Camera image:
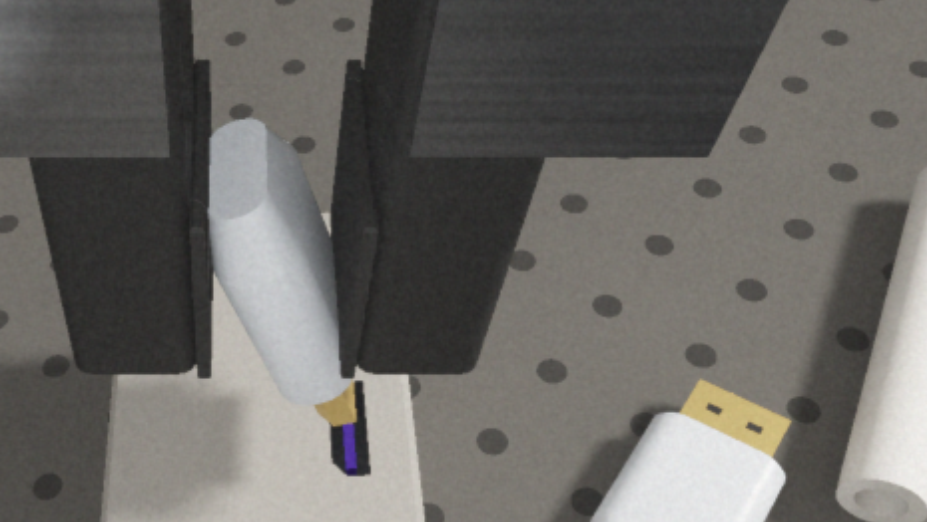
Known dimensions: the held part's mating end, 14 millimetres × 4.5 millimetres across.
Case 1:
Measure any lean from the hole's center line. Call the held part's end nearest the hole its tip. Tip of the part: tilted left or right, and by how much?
Right by 12°

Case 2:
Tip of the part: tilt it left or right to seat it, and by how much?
Left by 12°

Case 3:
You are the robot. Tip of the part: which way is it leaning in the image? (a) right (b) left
a

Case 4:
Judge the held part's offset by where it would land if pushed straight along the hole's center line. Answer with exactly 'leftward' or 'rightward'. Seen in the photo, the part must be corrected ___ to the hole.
rightward

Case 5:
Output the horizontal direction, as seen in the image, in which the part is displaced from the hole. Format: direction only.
left

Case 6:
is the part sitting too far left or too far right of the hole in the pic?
too far left

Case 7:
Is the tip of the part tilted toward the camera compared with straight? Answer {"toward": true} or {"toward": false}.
{"toward": true}
